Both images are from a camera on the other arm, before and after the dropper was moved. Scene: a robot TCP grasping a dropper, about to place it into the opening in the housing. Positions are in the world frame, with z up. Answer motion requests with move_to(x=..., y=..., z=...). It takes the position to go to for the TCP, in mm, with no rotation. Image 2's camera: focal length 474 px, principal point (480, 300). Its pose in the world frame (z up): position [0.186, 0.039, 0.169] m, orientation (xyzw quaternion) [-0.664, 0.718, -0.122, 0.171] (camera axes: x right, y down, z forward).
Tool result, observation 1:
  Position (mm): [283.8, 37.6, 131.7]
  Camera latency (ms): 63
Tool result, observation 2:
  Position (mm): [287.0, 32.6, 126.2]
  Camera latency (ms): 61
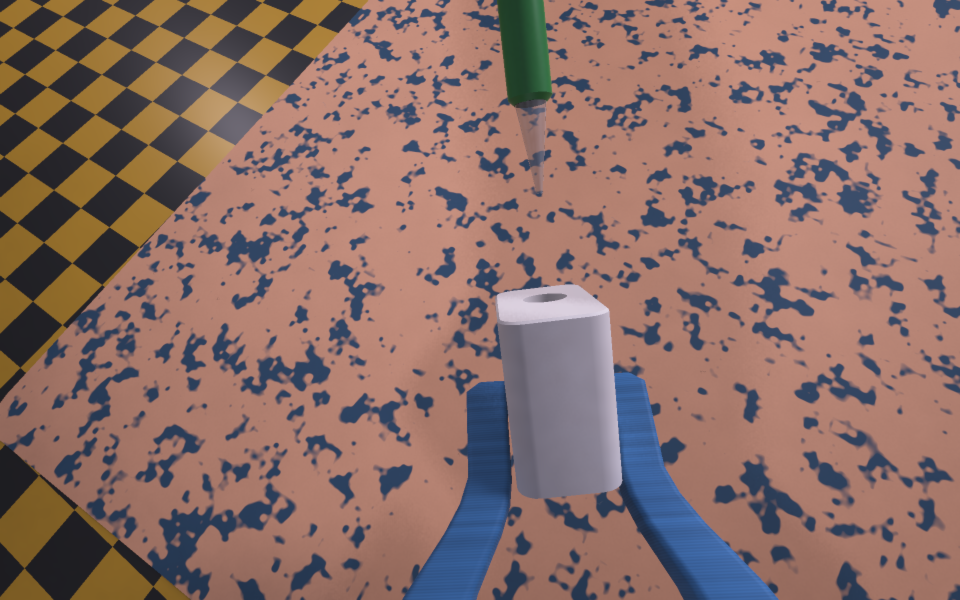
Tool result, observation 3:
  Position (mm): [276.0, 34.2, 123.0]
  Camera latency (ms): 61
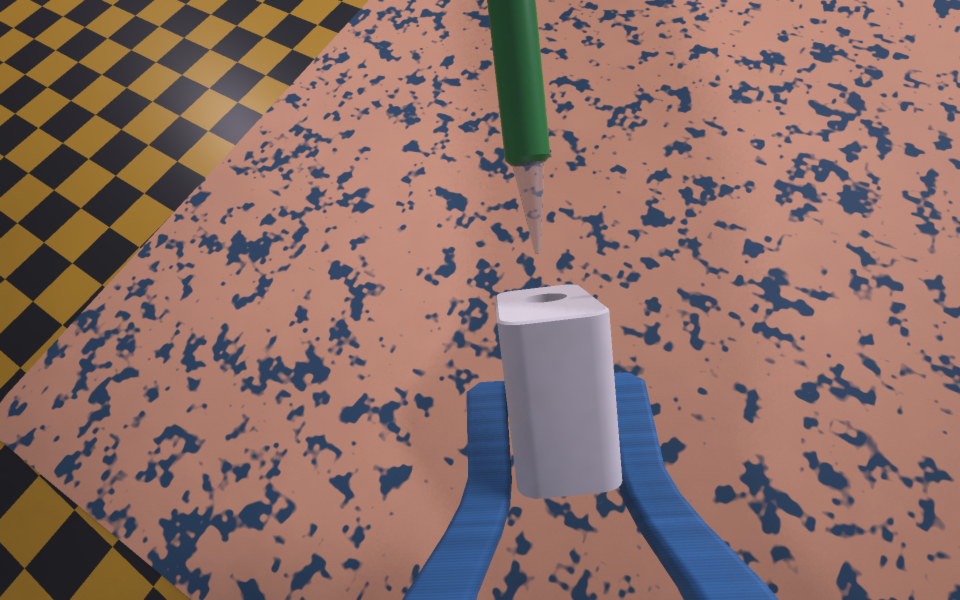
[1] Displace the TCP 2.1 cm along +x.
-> move_to(x=297.0, y=34.2, z=123.0)
